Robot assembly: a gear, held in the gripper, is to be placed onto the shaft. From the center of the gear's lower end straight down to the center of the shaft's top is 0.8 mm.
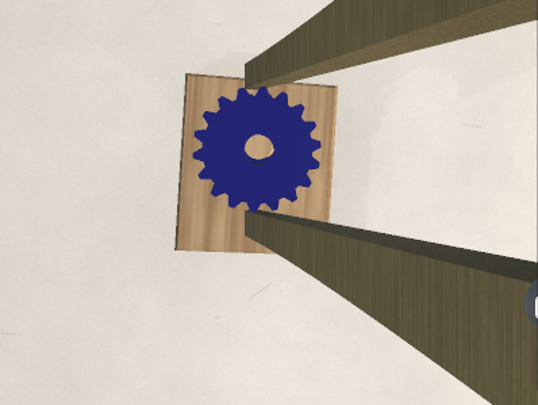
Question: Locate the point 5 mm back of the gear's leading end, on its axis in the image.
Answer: [258, 149]
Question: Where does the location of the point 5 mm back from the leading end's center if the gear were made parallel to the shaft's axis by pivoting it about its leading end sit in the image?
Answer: [258, 148]
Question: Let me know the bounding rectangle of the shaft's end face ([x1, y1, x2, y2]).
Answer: [244, 131, 272, 159]
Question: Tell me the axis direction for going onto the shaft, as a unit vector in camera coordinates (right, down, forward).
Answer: [-0.16, -0.02, 0.99]
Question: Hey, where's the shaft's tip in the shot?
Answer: [258, 145]
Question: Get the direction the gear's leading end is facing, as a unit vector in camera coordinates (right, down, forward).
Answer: [-0.15, -0.06, 0.99]
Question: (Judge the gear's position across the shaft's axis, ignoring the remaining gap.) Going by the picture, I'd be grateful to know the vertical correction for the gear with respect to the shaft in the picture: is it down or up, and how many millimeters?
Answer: Up, 1.1 mm
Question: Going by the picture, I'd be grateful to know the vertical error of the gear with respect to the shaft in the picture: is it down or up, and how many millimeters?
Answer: Down, 1.1 mm
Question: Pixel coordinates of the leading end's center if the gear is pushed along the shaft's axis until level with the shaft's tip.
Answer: [259, 148]
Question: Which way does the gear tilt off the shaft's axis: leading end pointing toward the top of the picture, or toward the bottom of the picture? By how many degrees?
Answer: Up, 2 deg
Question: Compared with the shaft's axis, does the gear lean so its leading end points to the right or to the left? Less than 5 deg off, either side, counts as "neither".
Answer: neither
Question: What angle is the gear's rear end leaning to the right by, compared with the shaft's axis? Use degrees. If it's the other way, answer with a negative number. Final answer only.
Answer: 0
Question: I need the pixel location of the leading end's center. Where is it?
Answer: [259, 148]
